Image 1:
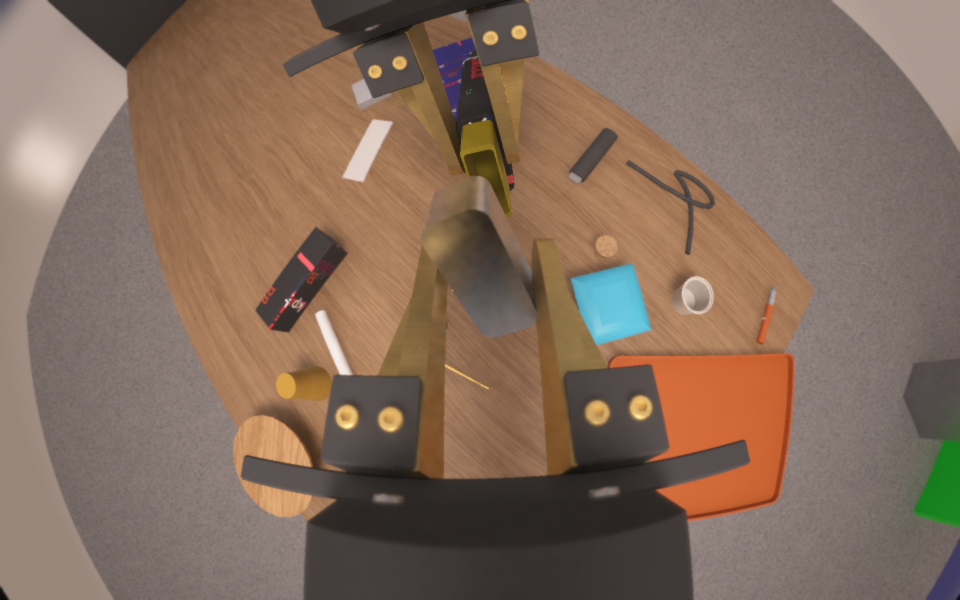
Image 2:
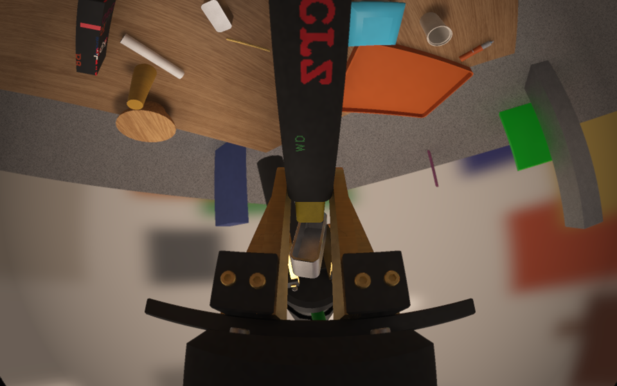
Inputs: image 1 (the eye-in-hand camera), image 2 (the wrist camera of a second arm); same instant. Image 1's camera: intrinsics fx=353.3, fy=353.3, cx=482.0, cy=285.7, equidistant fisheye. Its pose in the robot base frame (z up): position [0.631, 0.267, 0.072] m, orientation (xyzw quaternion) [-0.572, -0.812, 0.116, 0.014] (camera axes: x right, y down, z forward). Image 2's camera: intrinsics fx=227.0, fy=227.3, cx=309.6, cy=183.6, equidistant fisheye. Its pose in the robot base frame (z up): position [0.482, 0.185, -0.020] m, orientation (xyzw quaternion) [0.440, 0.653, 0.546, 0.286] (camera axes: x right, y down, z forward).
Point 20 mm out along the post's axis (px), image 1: (489, 222)
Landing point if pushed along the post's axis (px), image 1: (483, 173)
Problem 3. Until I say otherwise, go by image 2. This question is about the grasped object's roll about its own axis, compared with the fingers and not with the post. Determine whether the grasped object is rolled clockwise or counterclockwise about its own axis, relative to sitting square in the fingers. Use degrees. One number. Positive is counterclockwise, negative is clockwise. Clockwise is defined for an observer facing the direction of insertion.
22
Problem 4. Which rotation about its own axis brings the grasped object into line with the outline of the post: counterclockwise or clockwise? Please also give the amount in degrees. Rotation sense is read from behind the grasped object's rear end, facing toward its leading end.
10° clockwise
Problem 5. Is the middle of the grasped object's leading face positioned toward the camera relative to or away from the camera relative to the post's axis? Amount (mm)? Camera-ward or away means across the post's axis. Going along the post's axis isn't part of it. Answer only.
6 mm toward
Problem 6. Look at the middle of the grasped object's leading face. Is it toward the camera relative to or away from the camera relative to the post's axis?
Toward
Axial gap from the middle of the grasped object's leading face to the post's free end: 33 mm
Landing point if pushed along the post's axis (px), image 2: (309, 201)
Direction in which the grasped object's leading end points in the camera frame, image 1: [0.01, -0.65, 0.76]
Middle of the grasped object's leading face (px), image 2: (309, 233)
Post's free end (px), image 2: (310, 191)
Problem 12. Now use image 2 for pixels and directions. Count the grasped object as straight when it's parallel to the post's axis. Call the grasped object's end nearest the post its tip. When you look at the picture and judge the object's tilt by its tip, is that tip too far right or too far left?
The tip is too far left.
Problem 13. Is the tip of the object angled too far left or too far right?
Too far left
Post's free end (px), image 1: (488, 185)
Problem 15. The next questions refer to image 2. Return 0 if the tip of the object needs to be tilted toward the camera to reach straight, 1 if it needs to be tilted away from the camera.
0
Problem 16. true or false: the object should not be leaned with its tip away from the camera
true
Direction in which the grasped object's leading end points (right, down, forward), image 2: [-0.03, -0.78, -0.62]
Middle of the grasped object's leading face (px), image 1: (485, 240)
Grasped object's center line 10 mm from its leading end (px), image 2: (310, 243)
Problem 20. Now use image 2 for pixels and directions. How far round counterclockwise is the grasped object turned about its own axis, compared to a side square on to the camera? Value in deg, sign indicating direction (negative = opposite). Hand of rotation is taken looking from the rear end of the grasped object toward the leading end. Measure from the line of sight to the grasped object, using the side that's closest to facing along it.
13
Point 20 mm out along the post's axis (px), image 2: (310, 213)
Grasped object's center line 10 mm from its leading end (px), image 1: (484, 260)
